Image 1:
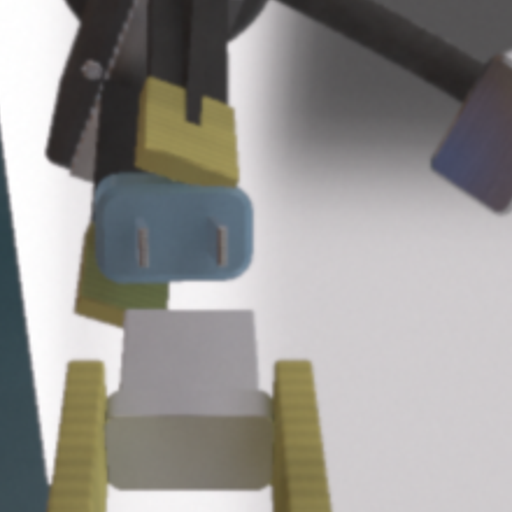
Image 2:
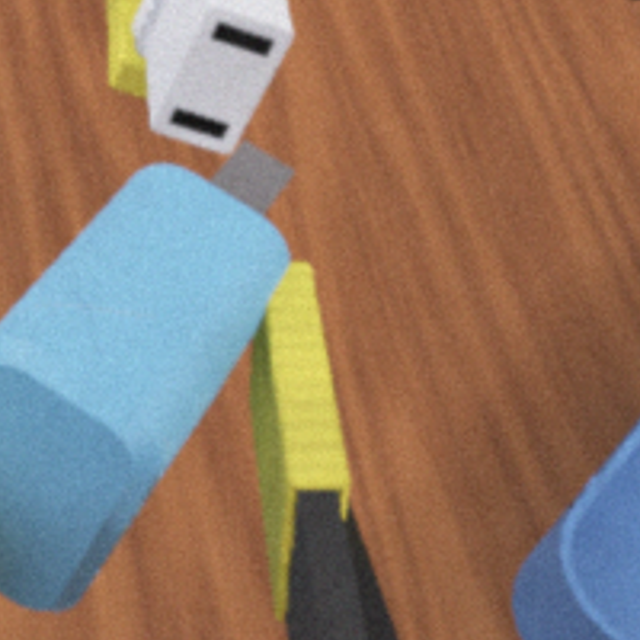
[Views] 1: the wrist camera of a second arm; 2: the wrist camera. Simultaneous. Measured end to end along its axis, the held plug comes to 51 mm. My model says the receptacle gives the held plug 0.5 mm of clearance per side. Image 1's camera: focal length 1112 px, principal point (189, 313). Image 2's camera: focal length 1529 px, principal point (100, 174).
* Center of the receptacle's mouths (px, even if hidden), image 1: (189, 338)
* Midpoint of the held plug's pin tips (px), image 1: (183, 247)
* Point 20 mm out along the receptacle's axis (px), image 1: (189, 260)
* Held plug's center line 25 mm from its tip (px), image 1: (172, 229)
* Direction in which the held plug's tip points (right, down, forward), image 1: [0.08, 0.19, -0.98]
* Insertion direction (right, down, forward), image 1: [0.00, 0.61, -0.79]
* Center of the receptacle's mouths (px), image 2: (220, 82)
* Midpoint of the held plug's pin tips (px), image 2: (244, 201)
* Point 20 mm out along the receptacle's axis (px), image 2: (233, 183)
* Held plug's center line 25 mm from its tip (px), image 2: (148, 325)
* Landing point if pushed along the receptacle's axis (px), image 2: (229, 92)
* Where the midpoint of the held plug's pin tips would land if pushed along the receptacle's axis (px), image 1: (182, 329)
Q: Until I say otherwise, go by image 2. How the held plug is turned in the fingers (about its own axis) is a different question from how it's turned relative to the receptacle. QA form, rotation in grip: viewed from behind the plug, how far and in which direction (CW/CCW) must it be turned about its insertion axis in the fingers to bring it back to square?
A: 22° CCW
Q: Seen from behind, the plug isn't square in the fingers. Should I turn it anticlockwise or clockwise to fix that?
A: anticlockwise
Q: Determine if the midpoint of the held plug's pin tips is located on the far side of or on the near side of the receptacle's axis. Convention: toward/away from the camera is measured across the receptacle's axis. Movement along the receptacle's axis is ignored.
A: Far side
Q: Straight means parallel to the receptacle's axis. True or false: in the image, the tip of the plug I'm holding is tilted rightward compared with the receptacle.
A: True
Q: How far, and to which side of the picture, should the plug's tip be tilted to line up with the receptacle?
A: 25° to the left
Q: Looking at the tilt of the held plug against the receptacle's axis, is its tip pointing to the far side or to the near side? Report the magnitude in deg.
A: Far side, 10°
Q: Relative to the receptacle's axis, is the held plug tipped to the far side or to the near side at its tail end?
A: Near side
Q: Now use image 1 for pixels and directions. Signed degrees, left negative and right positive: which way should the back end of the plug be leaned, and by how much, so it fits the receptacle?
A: +5°
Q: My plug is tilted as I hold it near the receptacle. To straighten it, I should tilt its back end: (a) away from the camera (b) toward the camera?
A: b
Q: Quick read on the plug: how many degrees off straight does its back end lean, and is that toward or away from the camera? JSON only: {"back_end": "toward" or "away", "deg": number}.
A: {"back_end": "away", "deg": 27}
